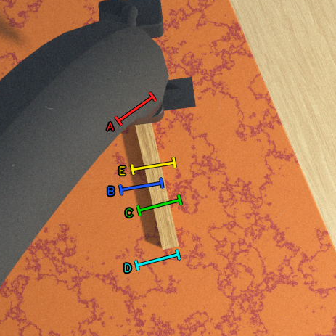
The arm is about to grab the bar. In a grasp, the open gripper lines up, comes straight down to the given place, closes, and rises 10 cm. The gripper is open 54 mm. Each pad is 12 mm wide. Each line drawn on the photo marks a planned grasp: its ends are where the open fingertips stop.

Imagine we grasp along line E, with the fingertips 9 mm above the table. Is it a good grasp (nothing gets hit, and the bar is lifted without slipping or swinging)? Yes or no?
Yes
